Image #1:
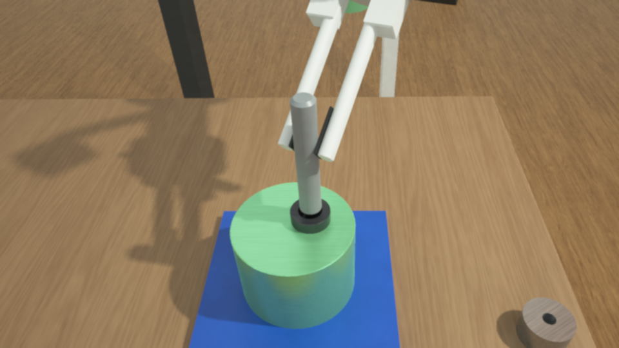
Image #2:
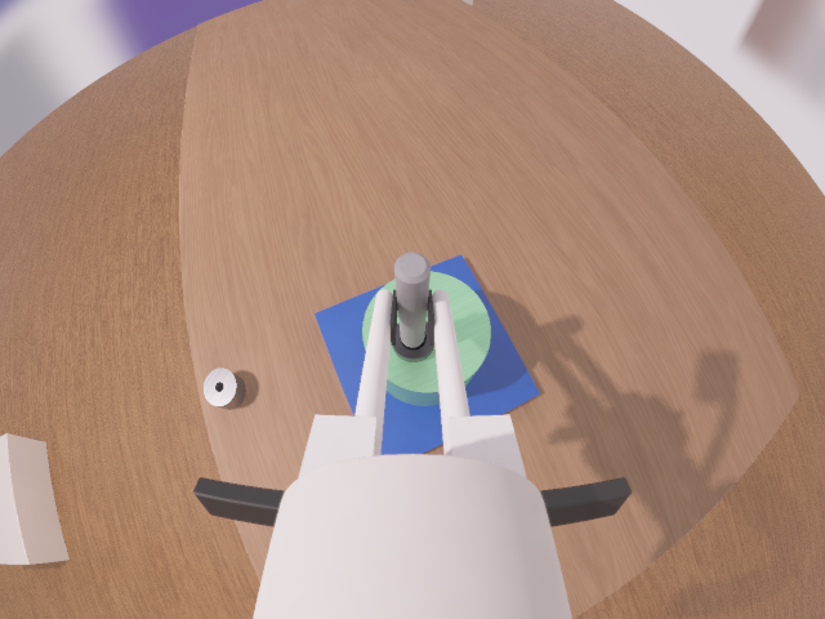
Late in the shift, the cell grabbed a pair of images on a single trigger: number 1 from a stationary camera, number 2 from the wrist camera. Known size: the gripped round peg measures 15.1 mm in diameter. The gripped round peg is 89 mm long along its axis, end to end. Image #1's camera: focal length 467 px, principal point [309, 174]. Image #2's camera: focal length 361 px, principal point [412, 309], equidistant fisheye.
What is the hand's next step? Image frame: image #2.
It's lined up and straight, so push it straight in.
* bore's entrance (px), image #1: [310, 210]
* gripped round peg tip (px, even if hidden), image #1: [310, 208]
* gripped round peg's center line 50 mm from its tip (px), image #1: [306, 151]
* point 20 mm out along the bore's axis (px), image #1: [308, 189]
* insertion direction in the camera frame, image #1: [0.05, 0.75, 0.66]
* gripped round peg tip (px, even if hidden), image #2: [412, 337]
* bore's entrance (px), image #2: [413, 337]
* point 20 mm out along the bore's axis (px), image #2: [413, 326]
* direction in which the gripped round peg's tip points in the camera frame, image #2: [0.00, 0.40, 0.92]
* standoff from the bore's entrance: 2 mm
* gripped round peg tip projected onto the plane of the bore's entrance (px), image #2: [412, 337]
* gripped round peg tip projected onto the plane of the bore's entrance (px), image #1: [310, 210]
